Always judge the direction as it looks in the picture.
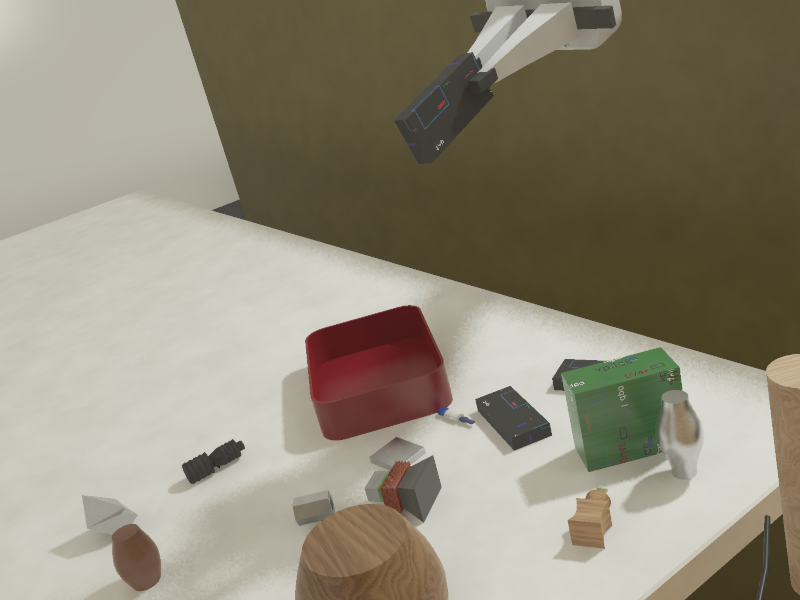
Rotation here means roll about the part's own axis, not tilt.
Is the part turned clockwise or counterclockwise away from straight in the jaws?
Counterclockwise
